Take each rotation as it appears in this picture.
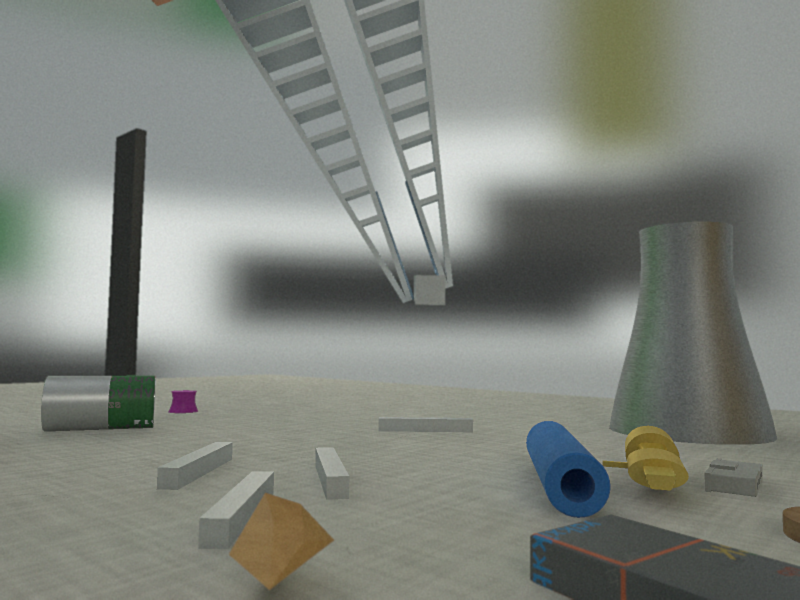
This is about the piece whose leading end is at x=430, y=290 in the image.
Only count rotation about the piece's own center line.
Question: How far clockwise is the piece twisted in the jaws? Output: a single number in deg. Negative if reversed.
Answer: +19.7
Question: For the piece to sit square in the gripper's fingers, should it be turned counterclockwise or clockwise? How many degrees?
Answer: Counterclockwise, 19.7°
